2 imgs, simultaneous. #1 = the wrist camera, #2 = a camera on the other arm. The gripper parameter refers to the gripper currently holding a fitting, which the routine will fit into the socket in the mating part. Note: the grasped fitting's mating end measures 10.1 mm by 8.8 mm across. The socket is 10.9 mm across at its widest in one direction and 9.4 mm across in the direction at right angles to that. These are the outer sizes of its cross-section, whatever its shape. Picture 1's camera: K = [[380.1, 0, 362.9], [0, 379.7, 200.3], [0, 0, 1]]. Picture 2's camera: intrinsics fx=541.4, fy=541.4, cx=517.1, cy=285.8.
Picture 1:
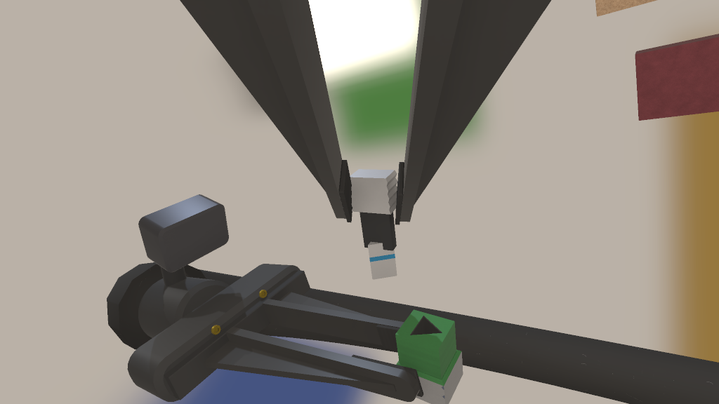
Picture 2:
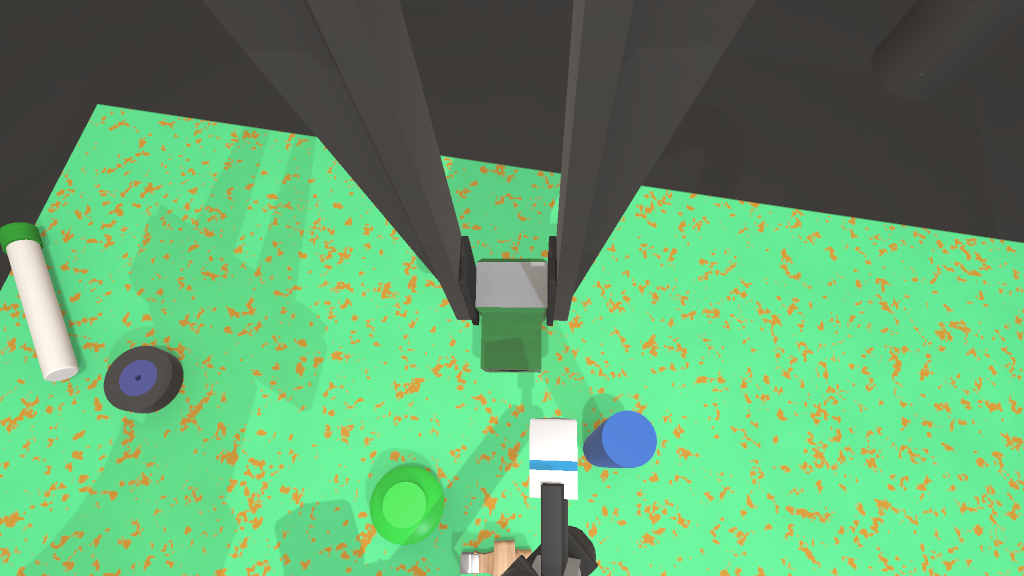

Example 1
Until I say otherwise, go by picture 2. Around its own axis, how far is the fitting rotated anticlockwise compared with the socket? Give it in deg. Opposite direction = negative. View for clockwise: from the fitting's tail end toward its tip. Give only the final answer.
8
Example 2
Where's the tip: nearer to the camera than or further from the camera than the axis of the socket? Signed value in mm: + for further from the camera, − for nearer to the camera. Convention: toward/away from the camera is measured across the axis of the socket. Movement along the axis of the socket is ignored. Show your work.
Picture 2: tip at (554, 418), socket at (512, 370)
Picture 1: tip at (383, 274), socket at (425, 327)
Let g be the gap along the axis, d the offset away from picture 2's camera, and s the offset to the right in picture 2
s ≈ 10.3 mm
In picture 2 it looks 10.2 mm out along the axis: 1.0 g + 0.06 d = 10.2
In picture 1 it looks -14.7 mm across the axis (right is positive): 0.88 d + 0.48 s = -14.7
Solving: g = 11.5 mm, d = -22.3 mm
Final answer: -22.3
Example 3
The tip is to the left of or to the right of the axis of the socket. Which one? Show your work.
Tip at (554, 418), socket at (512, 370)
Gap along the axis ≈ 11.6 mm
Pushed straight in, it lands at (554, 365)
Its miss has a component of 42.0 px to the right
Scale that way ≈ 4.1 px/mm
Offset = 42.0 / 4.1 = 10.2 mm
Final answer: right
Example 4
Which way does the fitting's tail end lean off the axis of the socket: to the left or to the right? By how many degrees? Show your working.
Tip at (554, 418)
30 mm back along its center line: (555, 566)
If it were straight, that would be at (555, 567)
The difference has a component of 0.2 px to the right
At about 4.82 px/mm, that's 0.2 / 4.82 = 0.0 mm
Its tail end leans asin(0.0 / 30) = 0° that way
Final answer: 0°
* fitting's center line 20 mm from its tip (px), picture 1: (378, 231)
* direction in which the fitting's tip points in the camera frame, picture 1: [0.12, 0.92, 0.38]
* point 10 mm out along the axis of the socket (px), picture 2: (511, 409)
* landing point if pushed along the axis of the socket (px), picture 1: (387, 297)
